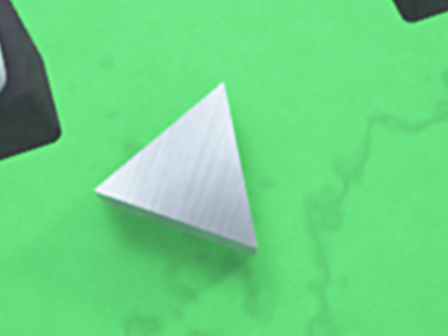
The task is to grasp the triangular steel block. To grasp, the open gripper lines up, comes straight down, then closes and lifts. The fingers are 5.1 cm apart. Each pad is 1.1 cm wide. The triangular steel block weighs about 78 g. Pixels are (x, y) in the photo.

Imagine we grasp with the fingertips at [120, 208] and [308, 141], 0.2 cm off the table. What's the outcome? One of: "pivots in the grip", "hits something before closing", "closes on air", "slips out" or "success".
hits something before closing
